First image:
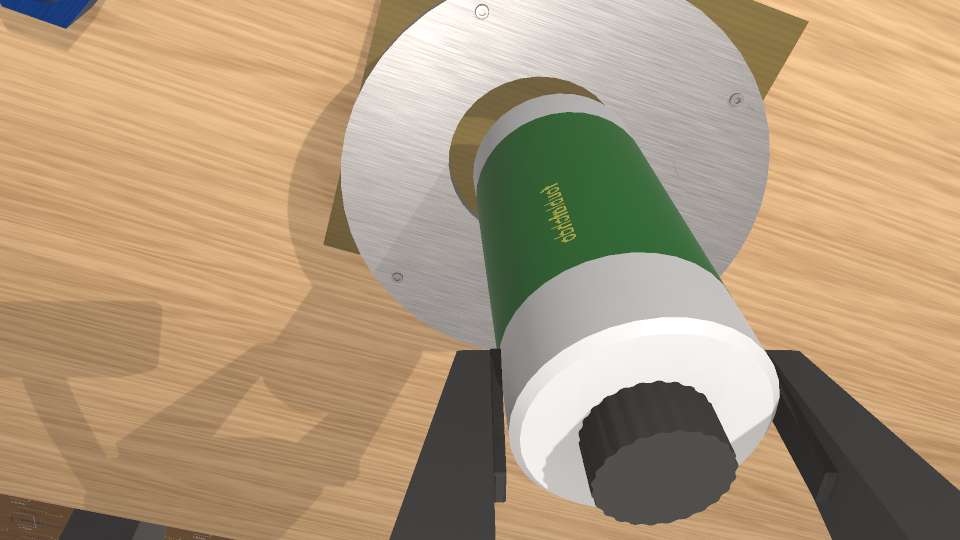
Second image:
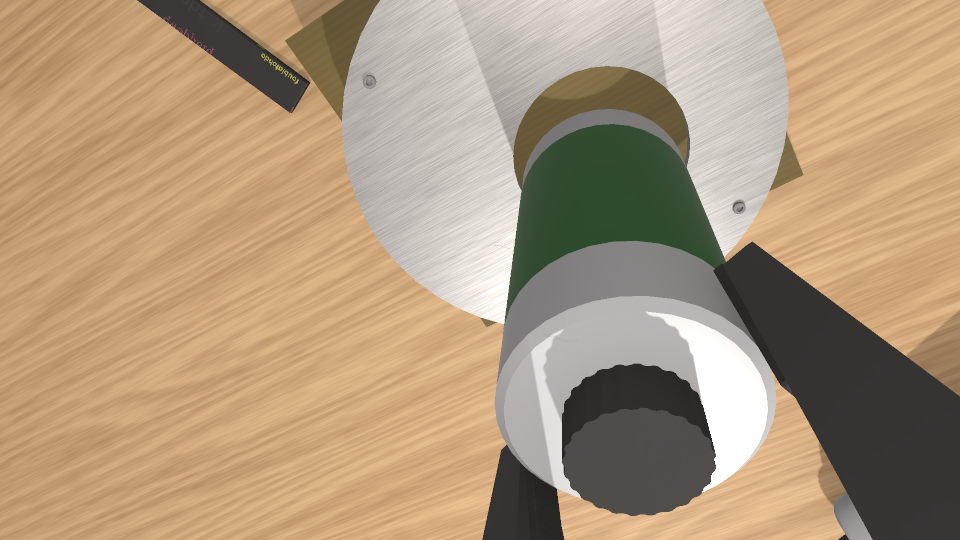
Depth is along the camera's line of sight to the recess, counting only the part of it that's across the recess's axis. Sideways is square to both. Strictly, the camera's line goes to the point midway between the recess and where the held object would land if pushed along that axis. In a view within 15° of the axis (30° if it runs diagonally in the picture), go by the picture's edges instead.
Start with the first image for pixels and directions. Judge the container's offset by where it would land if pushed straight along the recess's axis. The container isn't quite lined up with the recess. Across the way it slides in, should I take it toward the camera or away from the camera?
away
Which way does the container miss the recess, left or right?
right
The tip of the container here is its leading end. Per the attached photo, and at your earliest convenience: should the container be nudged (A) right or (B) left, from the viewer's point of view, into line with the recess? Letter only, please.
B
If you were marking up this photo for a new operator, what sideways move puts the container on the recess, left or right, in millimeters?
Left, 6 mm
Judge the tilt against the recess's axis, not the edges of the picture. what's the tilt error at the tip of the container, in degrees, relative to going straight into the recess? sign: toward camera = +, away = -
+3°
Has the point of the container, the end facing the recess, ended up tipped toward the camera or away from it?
Toward the camera
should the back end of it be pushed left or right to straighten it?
left
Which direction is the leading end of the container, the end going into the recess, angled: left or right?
left
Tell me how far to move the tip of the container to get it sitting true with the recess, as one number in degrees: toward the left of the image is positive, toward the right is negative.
-4°
